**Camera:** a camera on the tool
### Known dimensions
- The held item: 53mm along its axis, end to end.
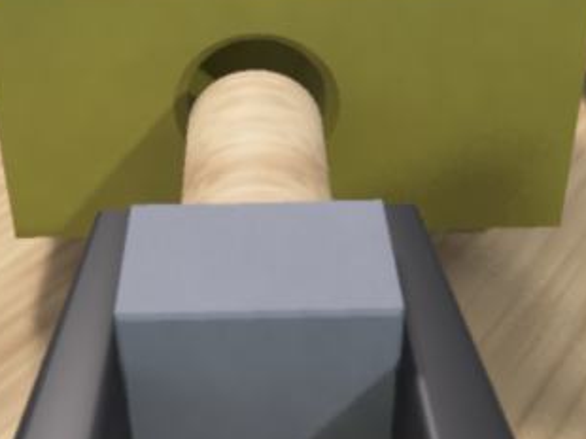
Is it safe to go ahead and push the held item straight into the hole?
Yes. It's lined up and straight, so guide it straight in.

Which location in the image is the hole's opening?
[256, 106]

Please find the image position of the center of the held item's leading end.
[255, 128]

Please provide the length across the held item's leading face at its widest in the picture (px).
133

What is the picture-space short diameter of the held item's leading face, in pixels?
111

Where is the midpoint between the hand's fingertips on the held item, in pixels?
[257, 254]

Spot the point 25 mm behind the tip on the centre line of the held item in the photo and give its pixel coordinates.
[257, 236]

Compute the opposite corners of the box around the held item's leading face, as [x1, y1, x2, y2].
[188, 71, 321, 182]

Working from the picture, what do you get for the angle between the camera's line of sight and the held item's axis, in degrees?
34

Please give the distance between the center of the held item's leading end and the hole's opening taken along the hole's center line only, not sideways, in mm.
7.0

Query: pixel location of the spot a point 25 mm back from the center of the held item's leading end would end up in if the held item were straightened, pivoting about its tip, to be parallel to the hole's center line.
[257, 236]
